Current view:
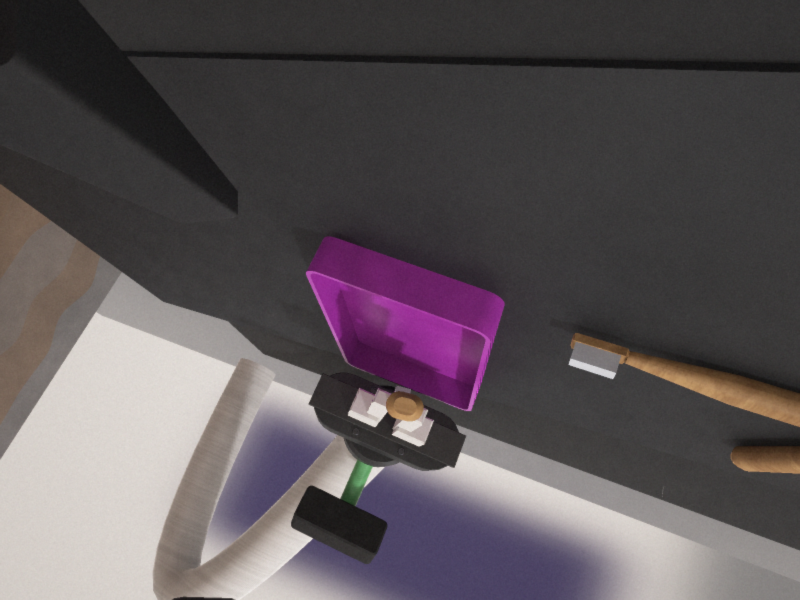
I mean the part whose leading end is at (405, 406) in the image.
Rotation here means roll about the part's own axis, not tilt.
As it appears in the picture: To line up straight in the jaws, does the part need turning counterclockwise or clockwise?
Clockwise
